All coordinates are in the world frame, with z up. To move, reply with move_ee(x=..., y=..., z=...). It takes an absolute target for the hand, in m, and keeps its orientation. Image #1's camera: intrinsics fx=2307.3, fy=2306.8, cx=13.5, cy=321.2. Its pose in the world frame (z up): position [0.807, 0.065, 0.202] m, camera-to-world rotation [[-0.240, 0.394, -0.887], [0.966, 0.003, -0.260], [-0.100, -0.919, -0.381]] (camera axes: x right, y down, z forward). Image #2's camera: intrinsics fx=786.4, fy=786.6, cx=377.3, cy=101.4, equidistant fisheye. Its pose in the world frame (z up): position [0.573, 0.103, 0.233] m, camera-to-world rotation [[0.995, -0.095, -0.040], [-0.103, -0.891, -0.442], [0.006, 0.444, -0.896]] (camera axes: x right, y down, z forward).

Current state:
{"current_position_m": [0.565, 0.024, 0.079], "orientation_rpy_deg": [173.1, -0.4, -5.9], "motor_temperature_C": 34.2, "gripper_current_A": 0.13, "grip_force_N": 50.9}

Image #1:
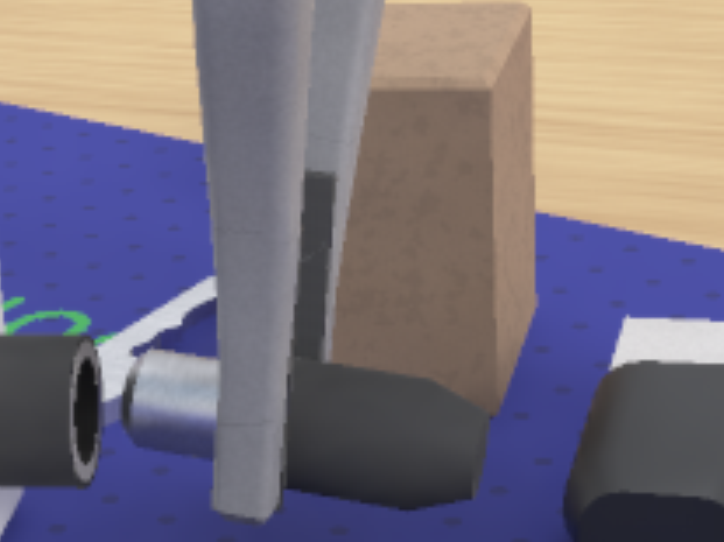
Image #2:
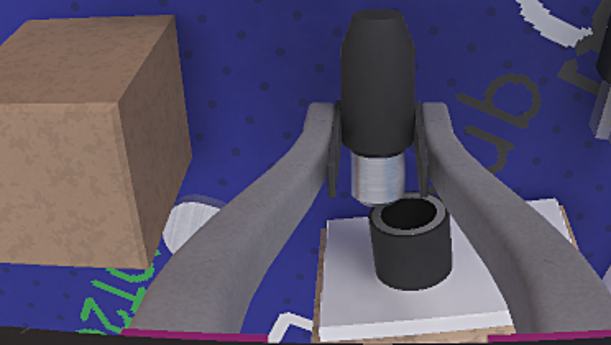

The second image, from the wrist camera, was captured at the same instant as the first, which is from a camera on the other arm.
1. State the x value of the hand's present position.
0.565 m

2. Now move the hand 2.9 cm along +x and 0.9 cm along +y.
move_ee(x=0.594, y=0.033, z=0.079)
